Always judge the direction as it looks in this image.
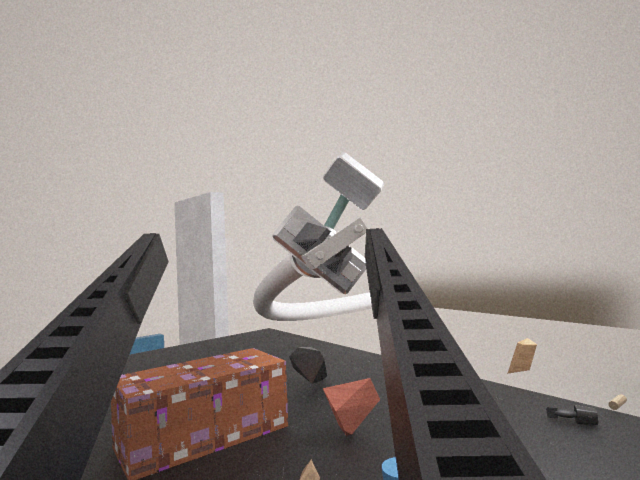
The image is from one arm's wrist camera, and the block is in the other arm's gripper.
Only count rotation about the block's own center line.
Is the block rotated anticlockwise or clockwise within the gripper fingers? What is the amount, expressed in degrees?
Clockwise, 17.2°
